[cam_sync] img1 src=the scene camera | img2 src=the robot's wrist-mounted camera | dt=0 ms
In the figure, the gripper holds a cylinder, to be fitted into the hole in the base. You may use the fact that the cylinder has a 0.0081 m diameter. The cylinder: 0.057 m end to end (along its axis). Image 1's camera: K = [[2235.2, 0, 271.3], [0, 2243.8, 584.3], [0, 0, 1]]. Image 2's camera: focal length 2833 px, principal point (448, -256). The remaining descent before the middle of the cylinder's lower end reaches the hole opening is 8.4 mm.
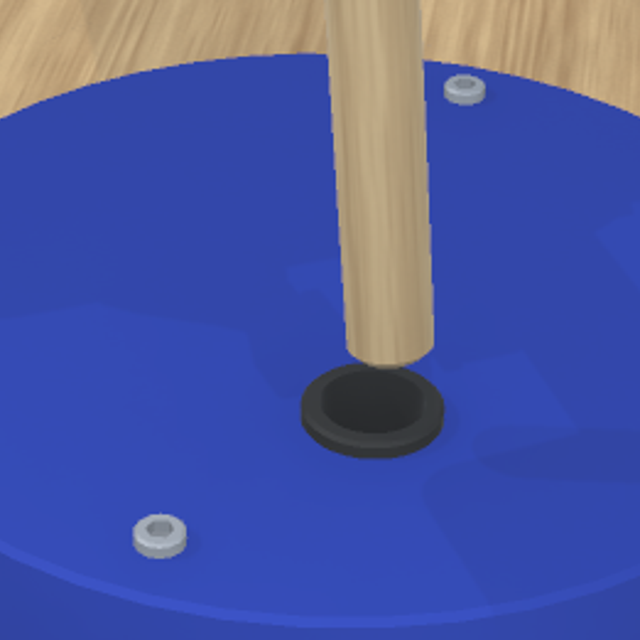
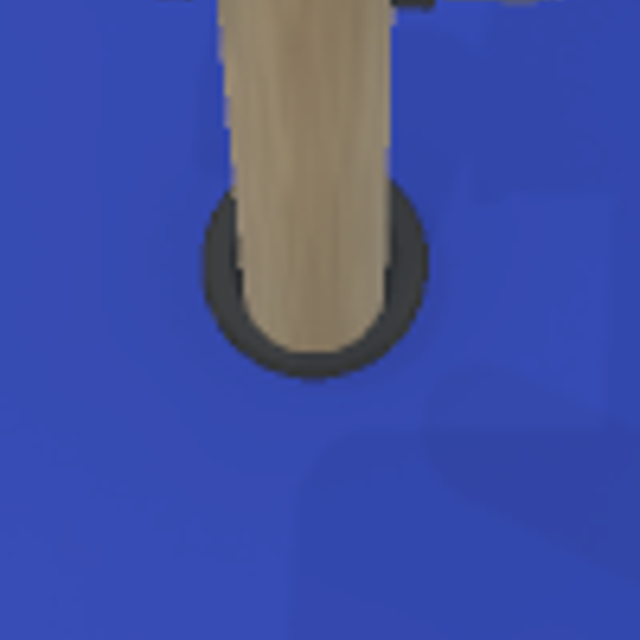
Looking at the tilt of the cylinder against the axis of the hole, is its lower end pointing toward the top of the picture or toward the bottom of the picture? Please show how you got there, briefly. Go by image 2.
Lower end at (314, 290)
30 mm back along its center line: (307, 69)
If it were straight, that would be at (330, 145)
The difference has a component of 77.5 px toward the top of the picture
At about 20.02 px/mm, that's 77.5 / 20.02 = 3.9 mm
Its top leans asin(3.9 / 30) = 7° that way, so its lower end points toward the bottom of the picture
=> down
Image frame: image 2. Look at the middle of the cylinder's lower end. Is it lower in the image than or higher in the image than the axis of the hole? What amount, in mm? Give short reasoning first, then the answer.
Lower end at (314, 290), hole at (315, 258)
Gap along the axis ≈ 8.4 mm
Pushed straight in, it lands at (311, 322)
Its miss has a component of 64.2 px toward the bottom of the picture
Scale that way ≈ 16.38 px/mm
Offset = 64.2 / 16.38 = 3.9 mm
=> 3.9 mm lower
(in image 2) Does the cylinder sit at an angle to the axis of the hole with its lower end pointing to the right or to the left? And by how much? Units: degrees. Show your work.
Lower end at (314, 290)
30 mm back along its center line: (307, 69)
If it were straight, that would be at (330, 145)
The difference has a component of 24.4 px to the left
At about 20.75 px/mm, that's 24.4 / 20.75 = 1.2 mm
Its top leans asin(1.2 / 30) = 2° that way, so its lower end points to the right
=> 2° right
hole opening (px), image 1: (372, 401)
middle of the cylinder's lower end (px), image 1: (390, 351)
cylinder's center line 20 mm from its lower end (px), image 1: (380, 149)
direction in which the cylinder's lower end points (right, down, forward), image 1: [0.08, 0.82, 0.56]
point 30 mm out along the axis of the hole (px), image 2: (330, 117)
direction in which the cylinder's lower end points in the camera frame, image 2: [-0.03, 0.52, 0.85]
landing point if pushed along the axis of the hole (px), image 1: (387, 424)
